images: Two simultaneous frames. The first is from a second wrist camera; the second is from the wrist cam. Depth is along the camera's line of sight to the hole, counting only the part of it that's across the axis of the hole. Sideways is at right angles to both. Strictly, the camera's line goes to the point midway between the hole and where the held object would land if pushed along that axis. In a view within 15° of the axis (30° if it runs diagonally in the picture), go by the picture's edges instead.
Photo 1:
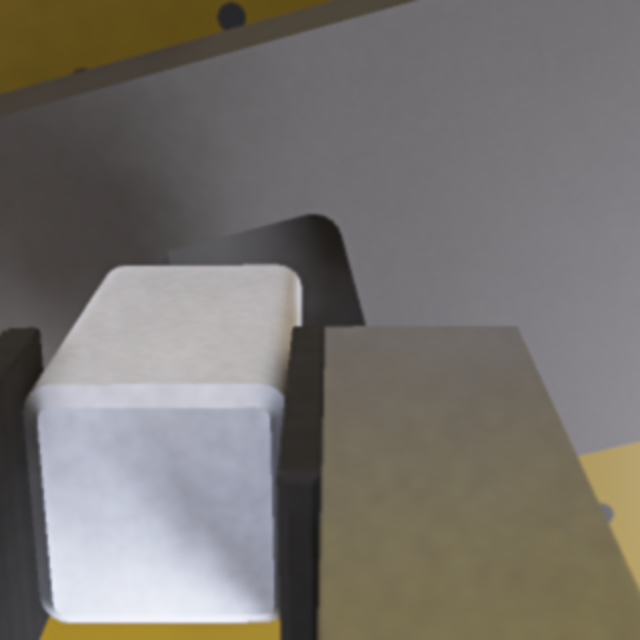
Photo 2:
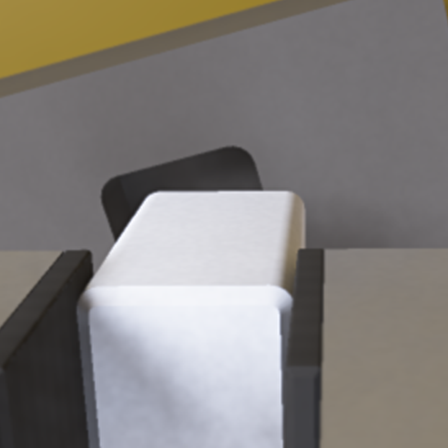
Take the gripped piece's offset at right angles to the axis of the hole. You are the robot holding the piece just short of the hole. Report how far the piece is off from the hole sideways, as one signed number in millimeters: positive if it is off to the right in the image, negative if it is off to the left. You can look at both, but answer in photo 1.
-4.4 mm
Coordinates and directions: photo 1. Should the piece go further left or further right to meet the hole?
right
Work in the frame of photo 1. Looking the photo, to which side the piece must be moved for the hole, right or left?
Right
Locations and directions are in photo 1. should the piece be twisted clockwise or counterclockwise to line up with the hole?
counterclockwise
